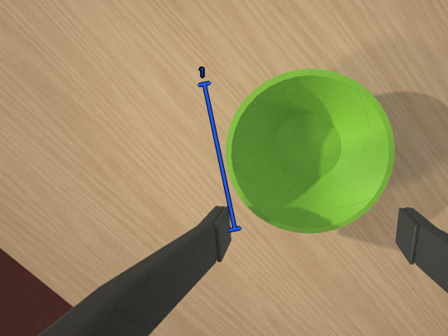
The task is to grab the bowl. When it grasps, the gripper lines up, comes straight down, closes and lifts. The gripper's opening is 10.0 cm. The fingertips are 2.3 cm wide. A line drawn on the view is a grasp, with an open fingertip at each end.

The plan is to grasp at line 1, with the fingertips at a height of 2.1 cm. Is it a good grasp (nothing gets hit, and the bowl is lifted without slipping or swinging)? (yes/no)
no
